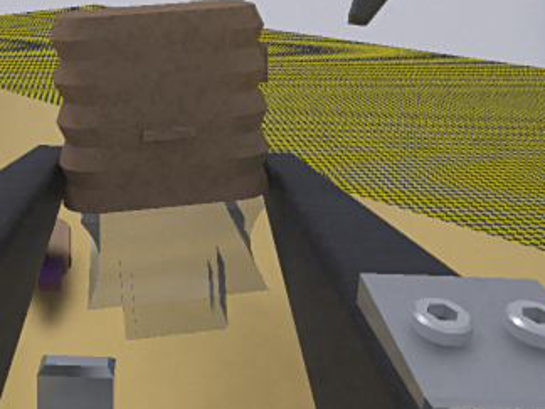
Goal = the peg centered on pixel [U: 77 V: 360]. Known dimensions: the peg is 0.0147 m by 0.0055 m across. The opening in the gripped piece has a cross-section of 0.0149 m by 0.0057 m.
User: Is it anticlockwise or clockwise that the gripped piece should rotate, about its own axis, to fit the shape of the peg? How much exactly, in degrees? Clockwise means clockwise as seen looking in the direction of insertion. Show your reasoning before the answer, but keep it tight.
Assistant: Across its bottom, its midline runs from (124, 326) to (223, 315)
Matched to the peg, that would run from (124, 323) to (224, 318)
So it's rolled about 6° anticlockwise
So: 6° clockwise
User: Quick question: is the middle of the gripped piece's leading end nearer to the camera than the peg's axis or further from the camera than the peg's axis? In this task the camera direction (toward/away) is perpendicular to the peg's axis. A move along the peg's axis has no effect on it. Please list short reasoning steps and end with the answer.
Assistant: Bottom at (174, 320), peg at (77, 360)
Gap along the axis ≈ 9.4 mm
Pushed straight on, it lands at (172, 365)
Its miss has a component of 5.1 px nearer to the camera
Scale that way ≈ 3.56 px/mm
Offset = 5.1 / 3.56 = 1.4 mm
So: nearer
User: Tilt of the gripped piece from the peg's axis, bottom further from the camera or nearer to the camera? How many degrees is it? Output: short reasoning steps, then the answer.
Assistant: If it were straight, the gripped piece would be seen about 56° from end-on
It's seen about 59° from end-on
Its top leans 59 - 56 = 3° further from the camera, so its bottom points nearer to the camera
So: 3° nearer
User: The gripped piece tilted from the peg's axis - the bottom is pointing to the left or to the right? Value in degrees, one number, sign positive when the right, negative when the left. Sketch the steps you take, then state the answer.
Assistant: Bottom at (174, 320)
50 mm back along its center line: (157, 61)
If it were straight, that would be at (182, 64)
The difference has a component of 24.1 px to the left
At about 5.57 px/mm, that's 24.1 / 5.57 = 4.3 mm
Its top leans asin(4.3 / 50) = 5° that way, so its bottom points to the right
So: 5
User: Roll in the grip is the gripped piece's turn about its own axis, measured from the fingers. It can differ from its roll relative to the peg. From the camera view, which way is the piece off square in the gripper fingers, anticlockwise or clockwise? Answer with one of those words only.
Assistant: anticlockwise
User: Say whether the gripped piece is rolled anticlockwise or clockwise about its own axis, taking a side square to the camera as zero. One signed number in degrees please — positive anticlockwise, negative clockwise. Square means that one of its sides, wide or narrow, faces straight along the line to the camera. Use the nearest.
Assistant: 4
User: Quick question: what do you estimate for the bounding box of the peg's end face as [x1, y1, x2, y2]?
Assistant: [45, 354, 108, 366]
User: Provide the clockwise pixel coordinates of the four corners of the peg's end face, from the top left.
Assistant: (47, 354), (108, 356), (107, 366), (45, 364)
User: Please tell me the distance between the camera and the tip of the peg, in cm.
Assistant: 13.8 cm
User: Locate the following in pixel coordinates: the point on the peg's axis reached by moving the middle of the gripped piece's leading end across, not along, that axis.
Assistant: (77, 316)
